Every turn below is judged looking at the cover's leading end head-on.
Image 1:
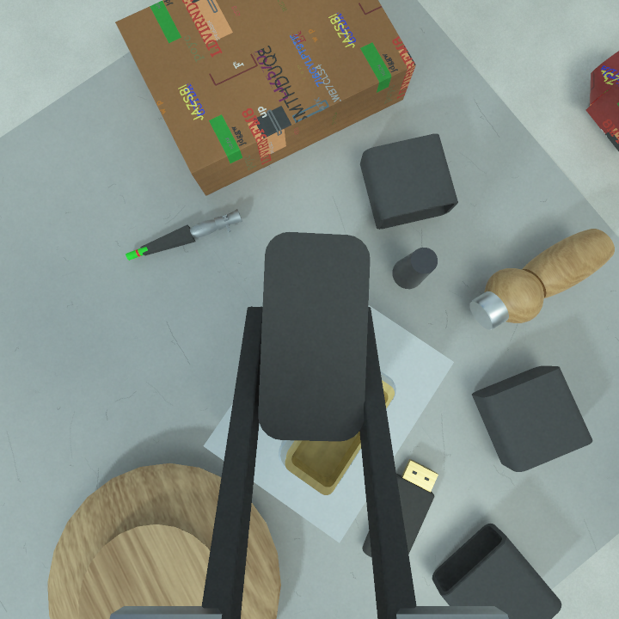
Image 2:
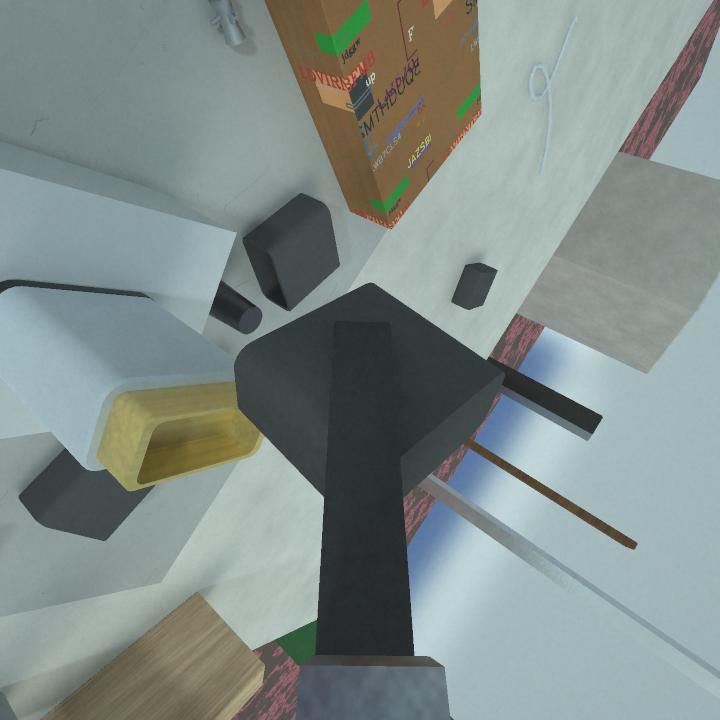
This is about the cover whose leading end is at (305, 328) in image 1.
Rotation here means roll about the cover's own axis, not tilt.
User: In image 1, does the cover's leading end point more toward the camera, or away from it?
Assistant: away

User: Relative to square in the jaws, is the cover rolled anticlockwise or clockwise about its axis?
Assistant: anticlockwise
